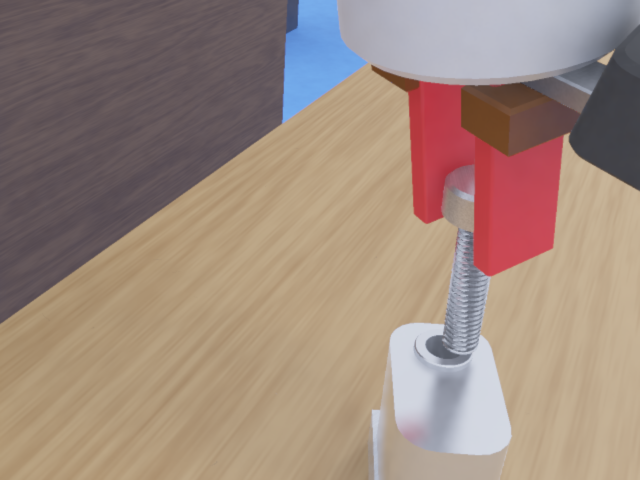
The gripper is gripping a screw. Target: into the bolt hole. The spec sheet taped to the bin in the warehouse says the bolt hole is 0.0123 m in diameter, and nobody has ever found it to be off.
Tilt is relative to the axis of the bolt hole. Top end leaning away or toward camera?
toward

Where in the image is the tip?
(459, 343)

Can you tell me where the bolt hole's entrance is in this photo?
(443, 346)

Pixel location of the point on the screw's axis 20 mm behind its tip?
(467, 294)

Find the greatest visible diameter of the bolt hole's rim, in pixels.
38

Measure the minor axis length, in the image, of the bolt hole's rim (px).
23

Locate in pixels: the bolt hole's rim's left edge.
(425, 342)

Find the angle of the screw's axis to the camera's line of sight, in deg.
51

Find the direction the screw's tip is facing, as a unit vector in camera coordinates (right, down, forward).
[-0.02, 0.84, 0.54]

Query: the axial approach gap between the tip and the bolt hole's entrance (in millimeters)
2.1
